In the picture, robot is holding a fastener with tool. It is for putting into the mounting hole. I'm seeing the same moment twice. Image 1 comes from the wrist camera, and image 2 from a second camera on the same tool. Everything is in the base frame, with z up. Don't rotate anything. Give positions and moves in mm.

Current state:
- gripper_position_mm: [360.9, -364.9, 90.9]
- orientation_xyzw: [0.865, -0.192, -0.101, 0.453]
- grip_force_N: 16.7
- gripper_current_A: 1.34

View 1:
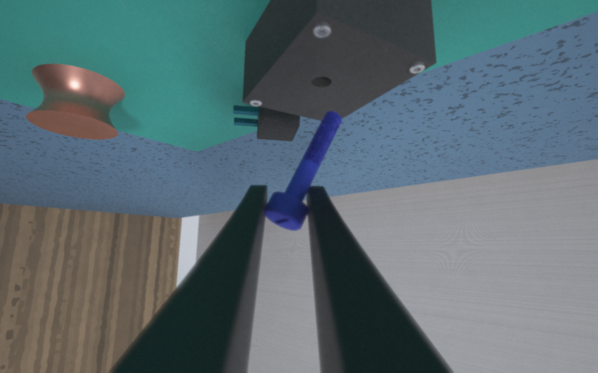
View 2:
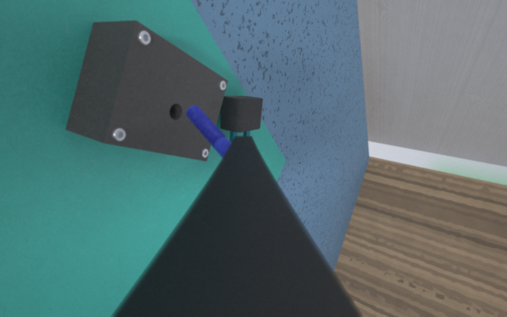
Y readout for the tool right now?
-364.9 mm

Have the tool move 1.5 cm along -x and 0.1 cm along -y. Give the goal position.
[345.9, -365.9, 90.9]

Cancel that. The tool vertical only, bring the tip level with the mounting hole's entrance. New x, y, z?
[360.9, -364.9, 70.6]
